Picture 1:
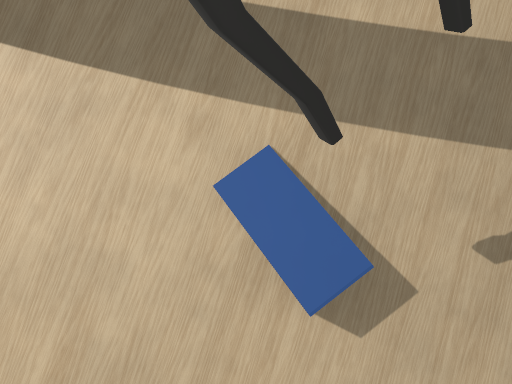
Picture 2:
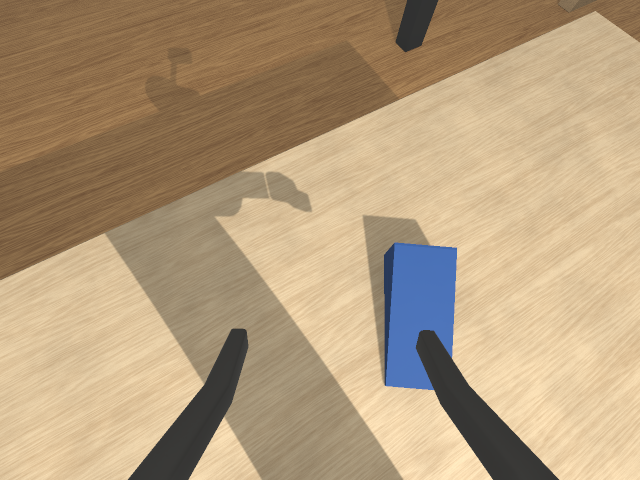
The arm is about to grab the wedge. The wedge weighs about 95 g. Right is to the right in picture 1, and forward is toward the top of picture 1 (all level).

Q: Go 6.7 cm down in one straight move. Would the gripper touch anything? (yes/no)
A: no
